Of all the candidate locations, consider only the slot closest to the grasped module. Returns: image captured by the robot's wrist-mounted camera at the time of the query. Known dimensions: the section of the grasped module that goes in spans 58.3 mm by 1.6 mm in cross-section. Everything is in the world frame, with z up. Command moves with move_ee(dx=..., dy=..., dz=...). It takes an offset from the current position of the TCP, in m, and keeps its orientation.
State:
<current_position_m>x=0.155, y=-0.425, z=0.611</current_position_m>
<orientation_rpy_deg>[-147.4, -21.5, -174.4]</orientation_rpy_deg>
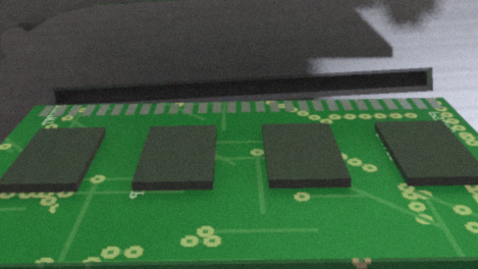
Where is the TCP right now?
x=0.155, y=-0.425, z=0.611
